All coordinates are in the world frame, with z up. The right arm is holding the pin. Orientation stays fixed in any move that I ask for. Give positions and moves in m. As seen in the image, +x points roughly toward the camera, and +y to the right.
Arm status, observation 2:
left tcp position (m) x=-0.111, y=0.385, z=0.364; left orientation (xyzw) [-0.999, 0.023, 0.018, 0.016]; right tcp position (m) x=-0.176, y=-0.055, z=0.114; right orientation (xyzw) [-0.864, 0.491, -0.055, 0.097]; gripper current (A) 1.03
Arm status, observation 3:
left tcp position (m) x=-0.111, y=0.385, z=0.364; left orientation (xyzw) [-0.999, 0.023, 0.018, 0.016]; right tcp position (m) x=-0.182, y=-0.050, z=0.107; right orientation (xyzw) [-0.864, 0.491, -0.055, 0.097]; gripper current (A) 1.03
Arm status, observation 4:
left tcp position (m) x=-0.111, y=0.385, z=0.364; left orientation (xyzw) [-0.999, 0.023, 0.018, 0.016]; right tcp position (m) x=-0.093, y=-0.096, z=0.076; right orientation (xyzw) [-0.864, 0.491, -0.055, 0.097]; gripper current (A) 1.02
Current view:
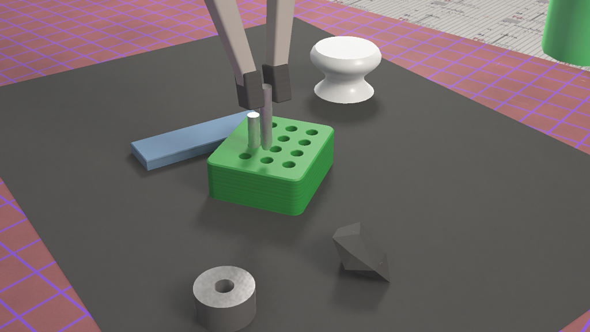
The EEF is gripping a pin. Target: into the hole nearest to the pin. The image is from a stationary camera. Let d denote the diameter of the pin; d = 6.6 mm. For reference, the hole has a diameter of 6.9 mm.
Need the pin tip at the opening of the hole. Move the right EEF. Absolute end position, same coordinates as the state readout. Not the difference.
x=-0.093, y=-0.096, z=0.069
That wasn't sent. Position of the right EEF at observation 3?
x=-0.182, y=-0.050, z=0.107
